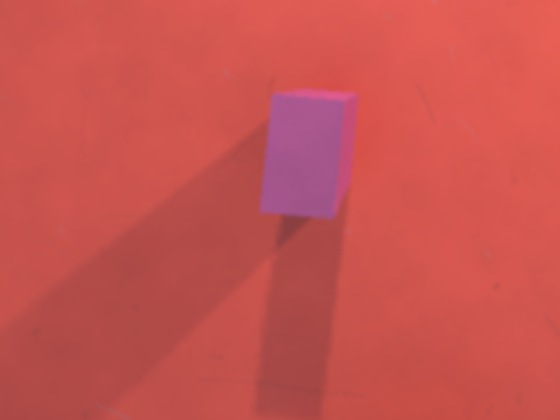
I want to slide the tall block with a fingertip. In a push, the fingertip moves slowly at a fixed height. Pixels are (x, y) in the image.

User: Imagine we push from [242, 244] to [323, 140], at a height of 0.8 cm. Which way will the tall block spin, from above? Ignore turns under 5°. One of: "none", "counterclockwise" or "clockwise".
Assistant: none
